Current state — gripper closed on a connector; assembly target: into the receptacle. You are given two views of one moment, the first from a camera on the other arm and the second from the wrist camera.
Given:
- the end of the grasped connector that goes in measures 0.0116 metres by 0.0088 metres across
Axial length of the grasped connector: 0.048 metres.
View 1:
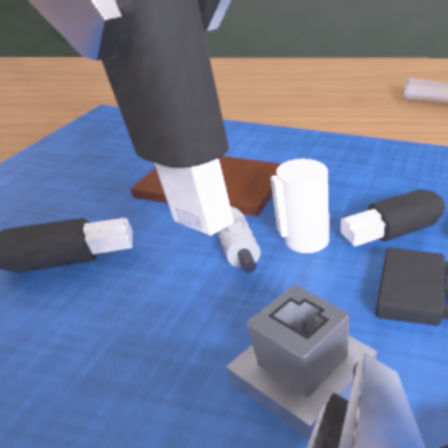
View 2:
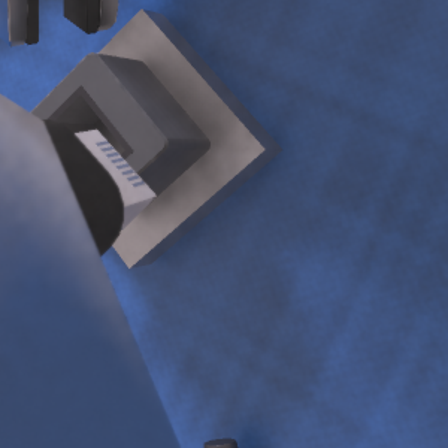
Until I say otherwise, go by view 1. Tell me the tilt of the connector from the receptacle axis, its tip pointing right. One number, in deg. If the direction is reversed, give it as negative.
1
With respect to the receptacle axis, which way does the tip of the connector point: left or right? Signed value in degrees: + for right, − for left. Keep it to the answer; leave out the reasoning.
1
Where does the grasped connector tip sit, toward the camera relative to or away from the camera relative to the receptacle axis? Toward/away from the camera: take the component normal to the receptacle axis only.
away
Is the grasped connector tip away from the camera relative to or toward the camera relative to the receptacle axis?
away
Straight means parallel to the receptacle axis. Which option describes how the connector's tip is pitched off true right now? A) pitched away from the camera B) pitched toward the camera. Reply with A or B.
B
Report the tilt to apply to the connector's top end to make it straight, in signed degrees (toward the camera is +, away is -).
+6°
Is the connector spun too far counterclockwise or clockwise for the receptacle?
Counterclockwise
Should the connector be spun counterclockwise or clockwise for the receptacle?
Clockwise
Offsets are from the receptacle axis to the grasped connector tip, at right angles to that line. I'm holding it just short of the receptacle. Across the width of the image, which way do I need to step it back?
To the right.
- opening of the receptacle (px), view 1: (298, 317)
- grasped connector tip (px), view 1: (204, 222)
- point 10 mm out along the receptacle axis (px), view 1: (295, 290)
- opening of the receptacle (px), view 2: (87, 136)
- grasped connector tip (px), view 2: (111, 178)
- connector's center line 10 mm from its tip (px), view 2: (76, 188)
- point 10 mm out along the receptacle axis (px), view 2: (57, 135)
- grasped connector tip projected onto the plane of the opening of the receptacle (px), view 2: (194, 175)
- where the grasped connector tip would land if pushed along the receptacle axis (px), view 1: (230, 312)
